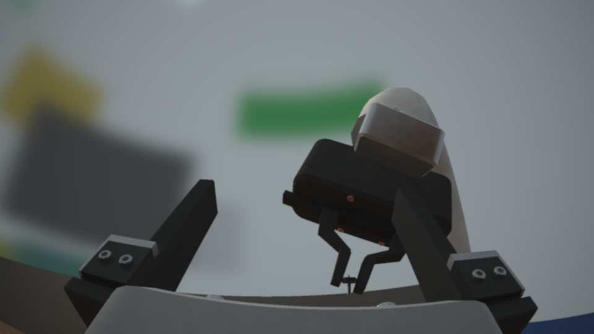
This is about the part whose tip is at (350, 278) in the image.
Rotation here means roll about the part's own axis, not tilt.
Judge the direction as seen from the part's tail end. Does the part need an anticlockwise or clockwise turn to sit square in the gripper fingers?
Anticlockwise
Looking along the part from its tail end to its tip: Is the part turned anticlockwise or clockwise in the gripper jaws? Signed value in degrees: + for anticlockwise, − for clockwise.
-19
